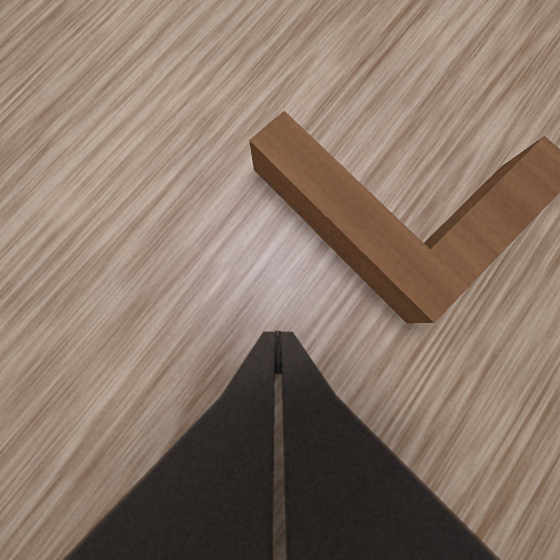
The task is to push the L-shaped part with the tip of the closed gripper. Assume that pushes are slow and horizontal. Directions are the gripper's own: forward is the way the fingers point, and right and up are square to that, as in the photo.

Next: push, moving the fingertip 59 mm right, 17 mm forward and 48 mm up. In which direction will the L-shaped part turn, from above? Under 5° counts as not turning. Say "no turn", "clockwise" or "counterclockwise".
no turn
